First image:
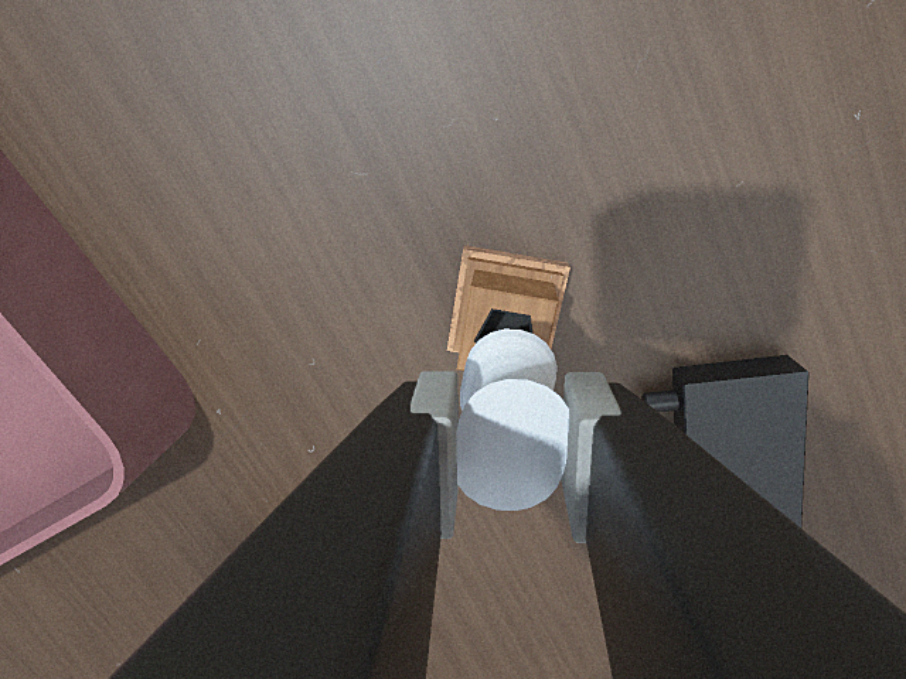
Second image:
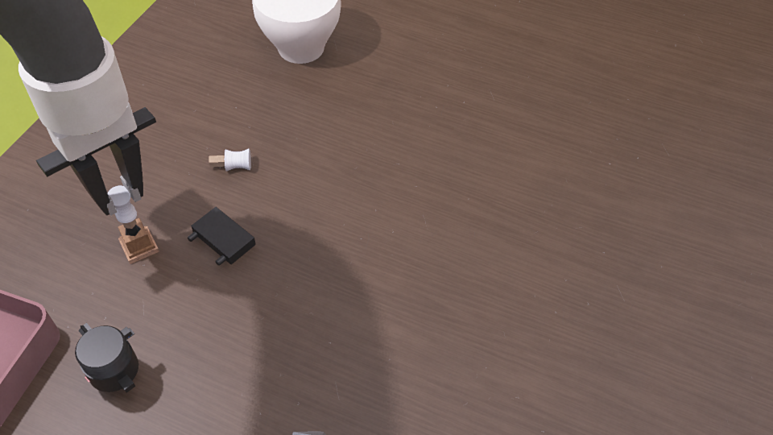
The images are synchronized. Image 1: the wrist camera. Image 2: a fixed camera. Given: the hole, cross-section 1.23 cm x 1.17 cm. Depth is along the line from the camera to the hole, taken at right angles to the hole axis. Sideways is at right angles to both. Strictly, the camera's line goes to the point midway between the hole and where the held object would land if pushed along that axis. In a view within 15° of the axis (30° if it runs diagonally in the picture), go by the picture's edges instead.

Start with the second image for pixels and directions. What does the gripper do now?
Move the held component 1 mm away from the camera. Then guide it straight in.
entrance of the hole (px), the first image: (506, 337)
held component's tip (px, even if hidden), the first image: (505, 355)
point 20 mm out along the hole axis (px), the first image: (505, 374)
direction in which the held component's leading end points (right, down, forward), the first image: [0.07, -0.33, 0.94]
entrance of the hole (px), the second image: (132, 230)
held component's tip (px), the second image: (130, 224)
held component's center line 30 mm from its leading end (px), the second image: (121, 201)
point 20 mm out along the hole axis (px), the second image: (126, 215)
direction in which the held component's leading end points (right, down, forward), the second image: [-0.02, 0.62, 0.78]
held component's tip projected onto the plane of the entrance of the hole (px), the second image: (132, 230)
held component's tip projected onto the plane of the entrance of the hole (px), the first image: (505, 340)
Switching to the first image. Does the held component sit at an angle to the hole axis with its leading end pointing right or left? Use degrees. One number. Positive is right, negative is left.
-1
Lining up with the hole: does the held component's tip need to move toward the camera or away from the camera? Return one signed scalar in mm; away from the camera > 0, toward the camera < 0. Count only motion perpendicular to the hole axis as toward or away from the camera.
-1
